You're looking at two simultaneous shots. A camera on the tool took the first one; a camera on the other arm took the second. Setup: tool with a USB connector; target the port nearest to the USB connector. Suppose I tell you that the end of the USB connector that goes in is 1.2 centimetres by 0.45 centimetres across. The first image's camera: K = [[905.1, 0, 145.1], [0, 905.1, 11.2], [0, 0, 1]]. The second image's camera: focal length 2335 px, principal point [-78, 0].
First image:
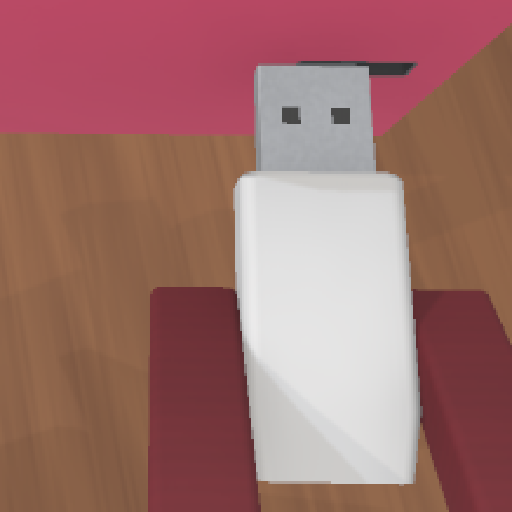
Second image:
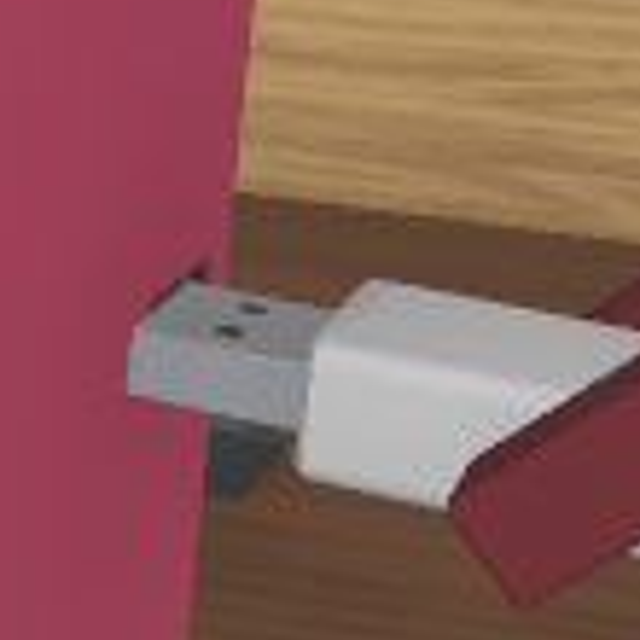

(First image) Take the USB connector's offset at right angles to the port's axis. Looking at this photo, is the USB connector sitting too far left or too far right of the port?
It's sitting too far left.
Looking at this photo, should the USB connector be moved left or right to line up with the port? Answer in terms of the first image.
It should be moved right.
